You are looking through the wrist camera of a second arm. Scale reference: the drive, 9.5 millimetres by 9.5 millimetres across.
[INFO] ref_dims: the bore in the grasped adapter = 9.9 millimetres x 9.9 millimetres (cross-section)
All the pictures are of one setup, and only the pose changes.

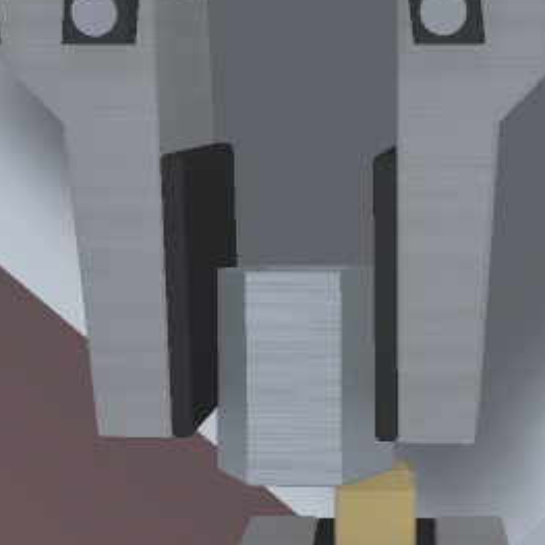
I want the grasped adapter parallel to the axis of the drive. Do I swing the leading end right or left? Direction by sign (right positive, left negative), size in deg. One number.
0

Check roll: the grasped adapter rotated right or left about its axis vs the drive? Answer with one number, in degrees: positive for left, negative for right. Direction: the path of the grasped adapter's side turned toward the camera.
2

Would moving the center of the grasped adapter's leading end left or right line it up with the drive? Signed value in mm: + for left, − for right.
-8.5

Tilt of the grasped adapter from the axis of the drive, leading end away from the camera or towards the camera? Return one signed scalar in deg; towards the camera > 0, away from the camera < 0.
0
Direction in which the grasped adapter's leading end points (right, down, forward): [0.00, 1.00, 0.09]
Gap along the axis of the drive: 0.1 mm

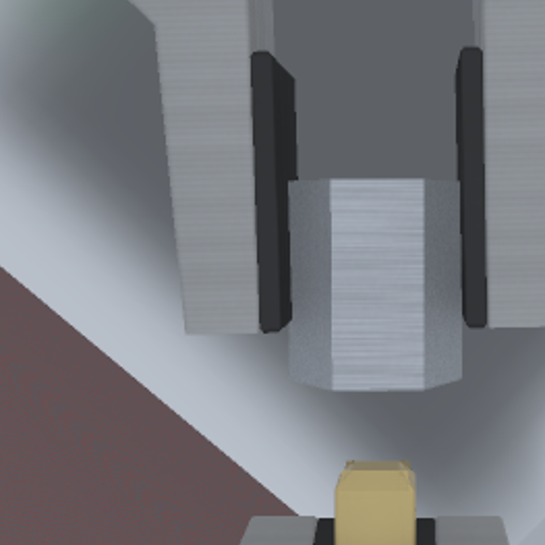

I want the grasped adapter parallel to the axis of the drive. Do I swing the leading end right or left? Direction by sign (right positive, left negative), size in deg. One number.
0

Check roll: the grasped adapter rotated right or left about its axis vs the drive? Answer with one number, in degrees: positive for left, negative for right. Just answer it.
-4

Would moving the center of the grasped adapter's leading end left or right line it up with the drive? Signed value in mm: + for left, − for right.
0.0

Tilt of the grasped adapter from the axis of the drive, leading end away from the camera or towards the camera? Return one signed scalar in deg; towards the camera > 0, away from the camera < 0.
0
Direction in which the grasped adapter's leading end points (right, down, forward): [0.00, 1.00, 0.09]
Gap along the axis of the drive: 10.3 mm

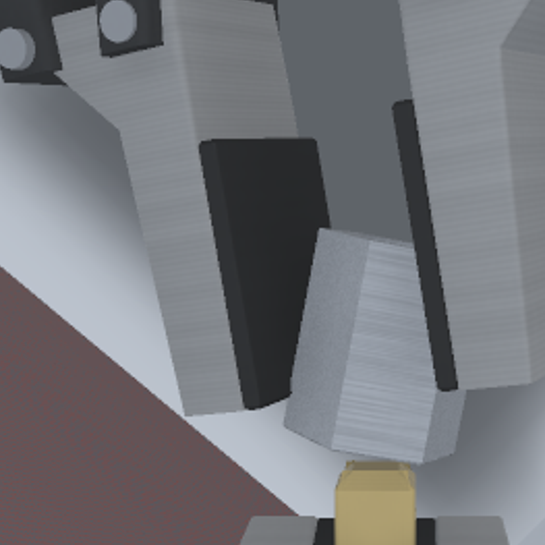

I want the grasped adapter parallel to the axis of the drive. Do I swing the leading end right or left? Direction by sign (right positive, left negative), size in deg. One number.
11

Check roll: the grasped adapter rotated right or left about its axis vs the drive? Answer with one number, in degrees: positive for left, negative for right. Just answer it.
-8

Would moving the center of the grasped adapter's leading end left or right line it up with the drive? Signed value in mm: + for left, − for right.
-0.9

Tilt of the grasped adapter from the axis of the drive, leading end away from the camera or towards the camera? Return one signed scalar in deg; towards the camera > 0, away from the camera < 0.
-1
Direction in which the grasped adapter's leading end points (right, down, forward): [-0.19, 0.98, 0.10]
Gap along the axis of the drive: 3.4 mm

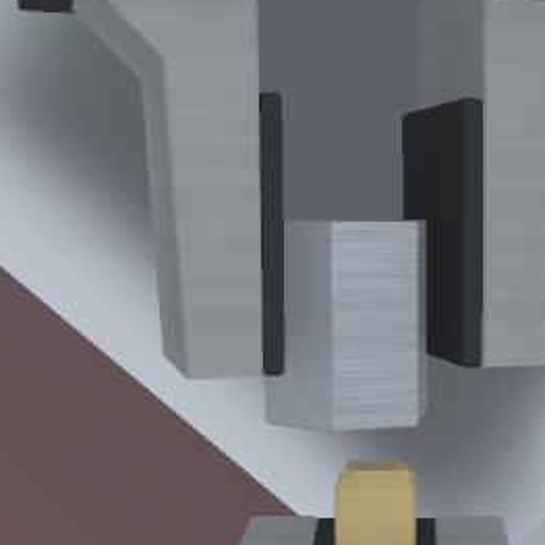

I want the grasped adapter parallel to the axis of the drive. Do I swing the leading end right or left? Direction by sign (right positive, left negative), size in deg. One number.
0

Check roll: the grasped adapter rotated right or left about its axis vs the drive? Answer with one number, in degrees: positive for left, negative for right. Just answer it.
-24

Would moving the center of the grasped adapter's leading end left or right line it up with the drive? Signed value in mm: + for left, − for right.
-3.3

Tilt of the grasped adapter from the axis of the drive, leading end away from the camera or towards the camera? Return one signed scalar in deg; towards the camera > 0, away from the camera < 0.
0
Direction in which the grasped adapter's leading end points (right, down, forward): [0.00, 1.00, 0.09]
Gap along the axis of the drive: 5.6 mm

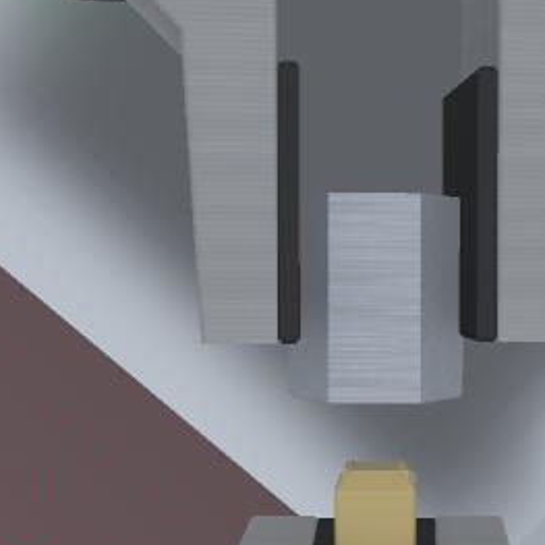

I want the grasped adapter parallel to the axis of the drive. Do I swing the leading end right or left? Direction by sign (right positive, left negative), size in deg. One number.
0

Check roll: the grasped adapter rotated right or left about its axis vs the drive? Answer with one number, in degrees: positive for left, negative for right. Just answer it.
-1

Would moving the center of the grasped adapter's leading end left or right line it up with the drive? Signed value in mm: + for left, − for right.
0.0

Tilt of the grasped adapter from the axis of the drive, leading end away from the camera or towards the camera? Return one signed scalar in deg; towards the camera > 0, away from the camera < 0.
3
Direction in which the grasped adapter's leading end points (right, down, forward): [0.00, 1.00, 0.05]
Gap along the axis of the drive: 8.4 mm

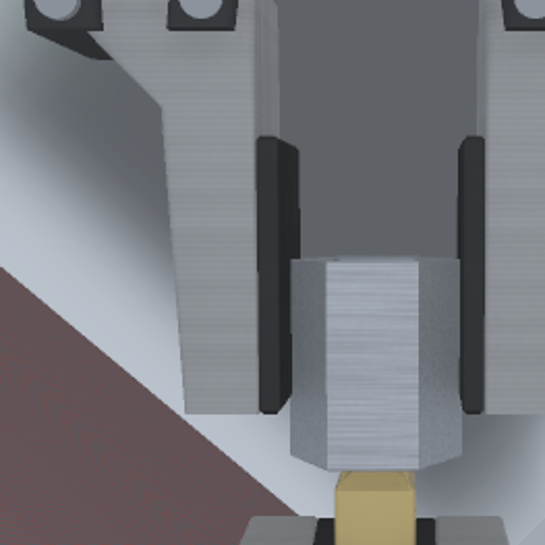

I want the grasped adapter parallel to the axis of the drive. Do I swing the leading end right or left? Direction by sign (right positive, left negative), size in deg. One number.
0

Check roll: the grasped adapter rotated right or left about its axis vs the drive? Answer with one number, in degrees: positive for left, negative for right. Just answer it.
0

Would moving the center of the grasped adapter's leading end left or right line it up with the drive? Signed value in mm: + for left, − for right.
0.0

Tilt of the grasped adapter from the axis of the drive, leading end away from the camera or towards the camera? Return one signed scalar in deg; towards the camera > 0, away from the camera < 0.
0
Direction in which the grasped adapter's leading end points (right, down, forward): [0.00, 1.00, 0.09]
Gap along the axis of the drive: 1.1 mm

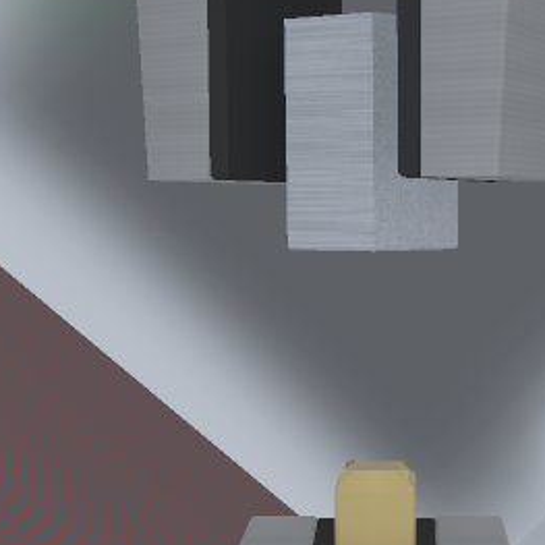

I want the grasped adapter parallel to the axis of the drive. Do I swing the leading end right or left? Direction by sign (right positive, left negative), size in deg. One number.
0

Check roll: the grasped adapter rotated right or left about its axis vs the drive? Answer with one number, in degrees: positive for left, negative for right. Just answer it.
27

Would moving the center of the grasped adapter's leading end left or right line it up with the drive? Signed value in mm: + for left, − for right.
-0.4

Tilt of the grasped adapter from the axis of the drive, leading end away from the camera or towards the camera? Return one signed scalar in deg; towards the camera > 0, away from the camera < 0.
-1
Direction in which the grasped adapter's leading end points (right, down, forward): [0.00, 0.99, 0.10]
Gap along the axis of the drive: 26.6 mm

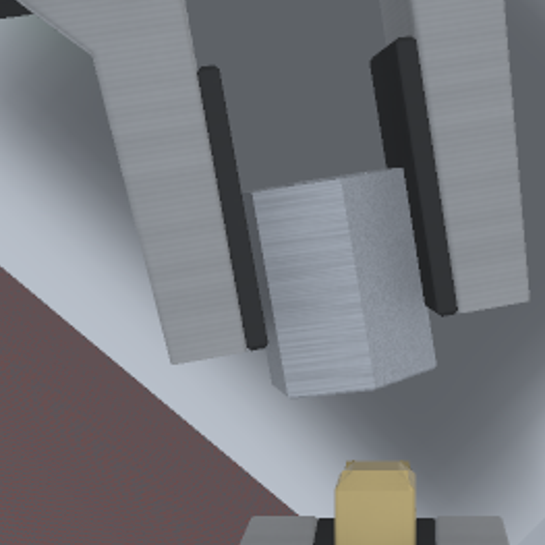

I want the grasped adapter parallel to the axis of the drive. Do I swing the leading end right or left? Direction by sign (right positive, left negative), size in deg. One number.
-9

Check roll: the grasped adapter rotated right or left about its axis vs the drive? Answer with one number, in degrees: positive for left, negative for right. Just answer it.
13

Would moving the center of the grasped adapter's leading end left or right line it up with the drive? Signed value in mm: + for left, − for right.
-2.7

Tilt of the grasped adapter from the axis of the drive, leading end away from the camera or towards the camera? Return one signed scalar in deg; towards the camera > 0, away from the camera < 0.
-3
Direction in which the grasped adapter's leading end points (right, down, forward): [0.15, 0.98, 0.15]
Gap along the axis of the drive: 10.7 mm
